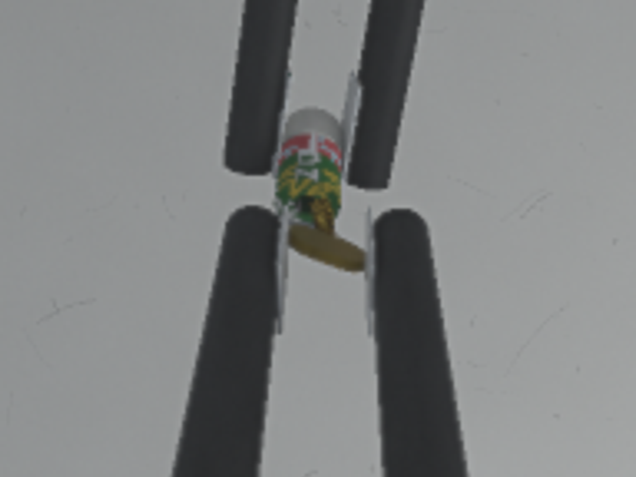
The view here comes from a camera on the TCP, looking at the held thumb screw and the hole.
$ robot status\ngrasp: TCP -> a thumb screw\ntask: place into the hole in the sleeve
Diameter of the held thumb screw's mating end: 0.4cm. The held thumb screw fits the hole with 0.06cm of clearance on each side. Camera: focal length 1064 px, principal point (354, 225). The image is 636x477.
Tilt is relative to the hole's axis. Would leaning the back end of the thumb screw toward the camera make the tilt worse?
Yes
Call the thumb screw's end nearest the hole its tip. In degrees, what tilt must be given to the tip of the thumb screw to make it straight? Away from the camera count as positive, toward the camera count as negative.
-23°
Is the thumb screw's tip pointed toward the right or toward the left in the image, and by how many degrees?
Toward the left, 3°
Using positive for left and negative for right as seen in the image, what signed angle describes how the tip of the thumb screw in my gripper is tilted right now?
3°
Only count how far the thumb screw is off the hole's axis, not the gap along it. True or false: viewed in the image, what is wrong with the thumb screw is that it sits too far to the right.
True
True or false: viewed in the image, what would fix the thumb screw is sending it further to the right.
False
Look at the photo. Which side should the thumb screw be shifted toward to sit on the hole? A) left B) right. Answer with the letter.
A
